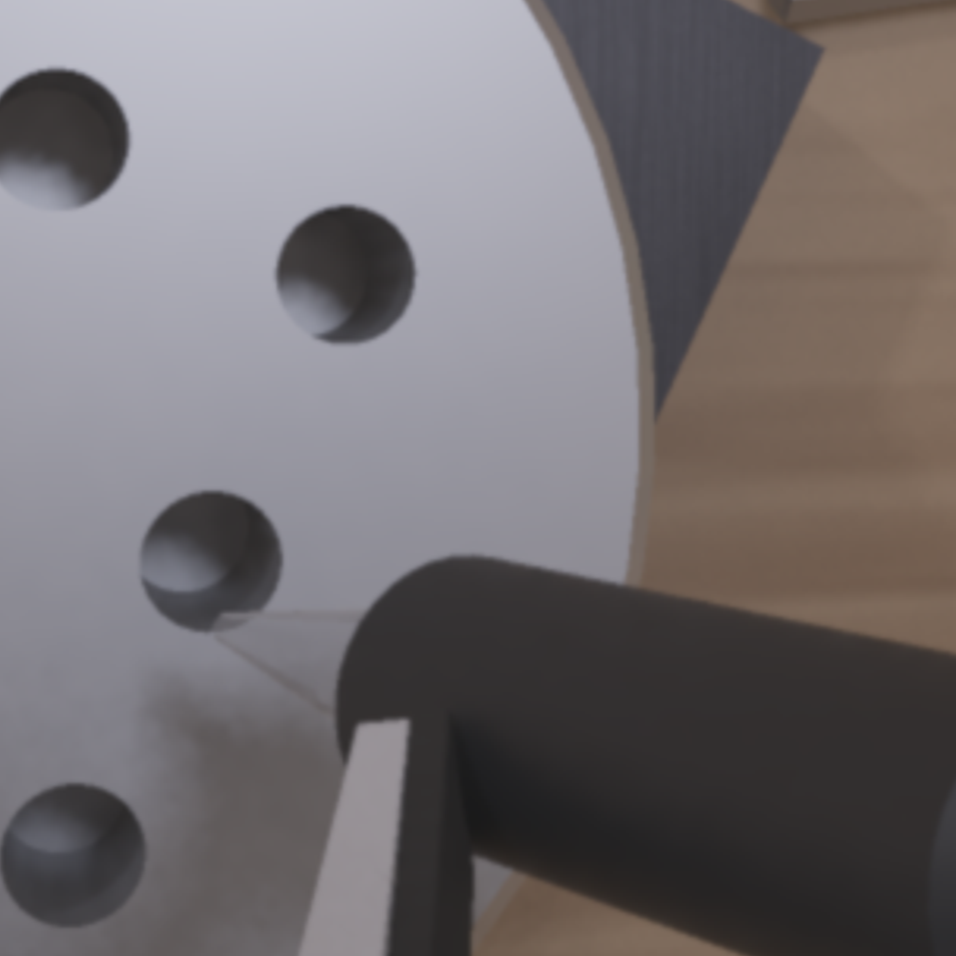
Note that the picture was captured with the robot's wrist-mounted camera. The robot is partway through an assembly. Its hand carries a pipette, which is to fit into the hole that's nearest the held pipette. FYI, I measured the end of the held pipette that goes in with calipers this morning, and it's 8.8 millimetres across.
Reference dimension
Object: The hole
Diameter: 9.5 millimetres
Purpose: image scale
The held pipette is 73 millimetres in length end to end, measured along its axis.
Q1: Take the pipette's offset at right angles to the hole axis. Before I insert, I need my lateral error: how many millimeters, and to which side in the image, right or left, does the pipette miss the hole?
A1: 1.3 mm, left
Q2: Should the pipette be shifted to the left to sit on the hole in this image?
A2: No
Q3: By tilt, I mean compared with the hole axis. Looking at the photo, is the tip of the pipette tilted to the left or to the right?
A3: To the left.
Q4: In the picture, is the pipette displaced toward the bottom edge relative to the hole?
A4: Yes
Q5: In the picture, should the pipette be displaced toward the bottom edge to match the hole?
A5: No
